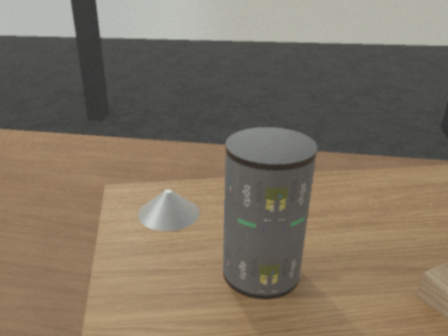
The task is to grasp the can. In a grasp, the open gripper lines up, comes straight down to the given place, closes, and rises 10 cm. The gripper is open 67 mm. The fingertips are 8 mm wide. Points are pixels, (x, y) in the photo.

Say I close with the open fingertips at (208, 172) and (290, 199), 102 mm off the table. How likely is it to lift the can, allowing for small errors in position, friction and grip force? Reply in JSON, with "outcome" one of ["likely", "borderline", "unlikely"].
{"outcome": "unlikely"}
